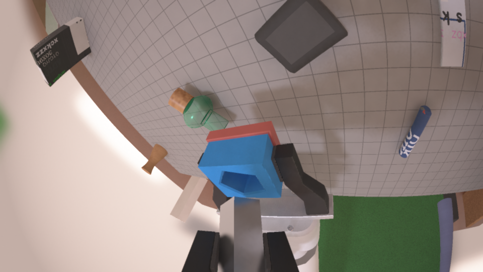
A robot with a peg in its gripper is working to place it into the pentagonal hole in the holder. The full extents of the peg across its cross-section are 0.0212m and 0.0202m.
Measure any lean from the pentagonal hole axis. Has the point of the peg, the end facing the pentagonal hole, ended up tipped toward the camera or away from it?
Away from it
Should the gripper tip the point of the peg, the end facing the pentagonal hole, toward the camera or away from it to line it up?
Toward the camera
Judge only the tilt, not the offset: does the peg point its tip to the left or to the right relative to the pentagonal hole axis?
Left
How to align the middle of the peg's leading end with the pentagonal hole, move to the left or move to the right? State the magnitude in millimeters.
Left, 3.0 mm
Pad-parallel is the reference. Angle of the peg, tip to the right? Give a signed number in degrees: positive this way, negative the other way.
-2
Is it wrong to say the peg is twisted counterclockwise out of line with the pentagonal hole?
Yes
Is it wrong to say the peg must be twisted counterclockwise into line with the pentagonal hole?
No
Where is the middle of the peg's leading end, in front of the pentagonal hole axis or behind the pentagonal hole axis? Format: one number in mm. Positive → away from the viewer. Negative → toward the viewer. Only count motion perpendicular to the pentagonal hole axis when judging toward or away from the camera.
4.9
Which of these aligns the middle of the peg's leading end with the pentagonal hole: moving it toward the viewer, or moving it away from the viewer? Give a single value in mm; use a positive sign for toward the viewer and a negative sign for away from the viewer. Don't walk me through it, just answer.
4.9
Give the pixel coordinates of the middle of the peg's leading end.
(241, 205)
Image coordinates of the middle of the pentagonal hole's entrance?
(241, 184)
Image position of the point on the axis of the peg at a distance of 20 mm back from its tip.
(242, 242)
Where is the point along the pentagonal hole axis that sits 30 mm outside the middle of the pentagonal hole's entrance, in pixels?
(226, 239)
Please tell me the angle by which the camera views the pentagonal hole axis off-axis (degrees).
64°
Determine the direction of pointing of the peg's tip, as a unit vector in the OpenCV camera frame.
[-0.02, -0.66, 0.75]
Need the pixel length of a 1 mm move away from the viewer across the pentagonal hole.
0.8
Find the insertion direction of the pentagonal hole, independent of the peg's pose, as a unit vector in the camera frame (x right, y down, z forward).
[0.22, -0.72, 0.66]
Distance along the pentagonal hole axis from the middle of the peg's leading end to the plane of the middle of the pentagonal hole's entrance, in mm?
9.9 mm
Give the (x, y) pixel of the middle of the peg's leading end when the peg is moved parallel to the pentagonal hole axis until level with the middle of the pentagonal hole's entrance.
(245, 189)
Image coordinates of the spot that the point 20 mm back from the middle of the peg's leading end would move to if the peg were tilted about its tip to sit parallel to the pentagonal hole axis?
(232, 241)
